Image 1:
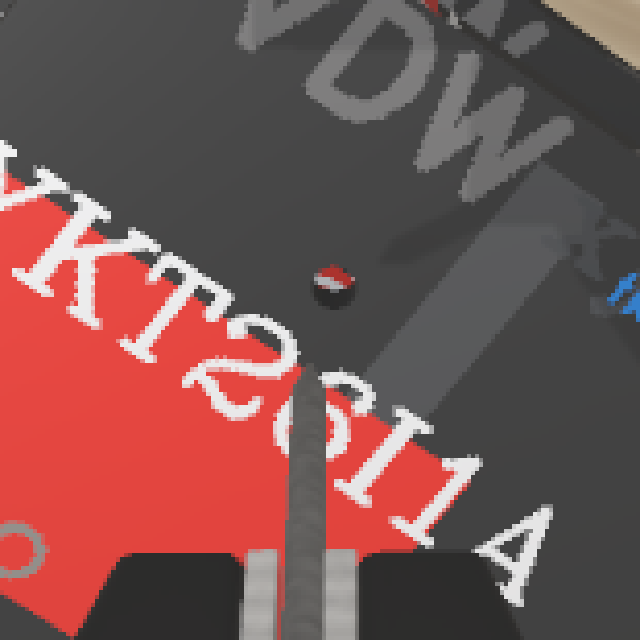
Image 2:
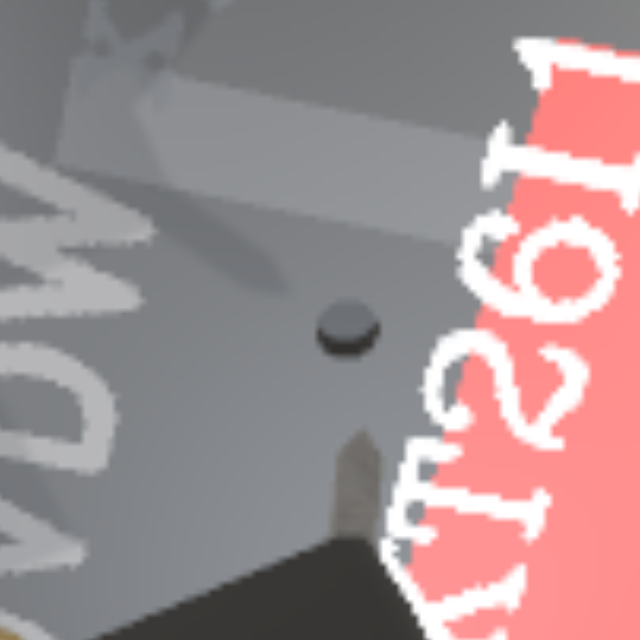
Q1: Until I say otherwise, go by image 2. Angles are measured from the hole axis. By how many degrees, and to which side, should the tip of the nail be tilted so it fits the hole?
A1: 5° to the left
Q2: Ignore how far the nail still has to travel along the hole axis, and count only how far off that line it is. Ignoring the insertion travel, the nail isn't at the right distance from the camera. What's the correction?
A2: Bring it closer to the camera.
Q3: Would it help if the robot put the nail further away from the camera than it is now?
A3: No
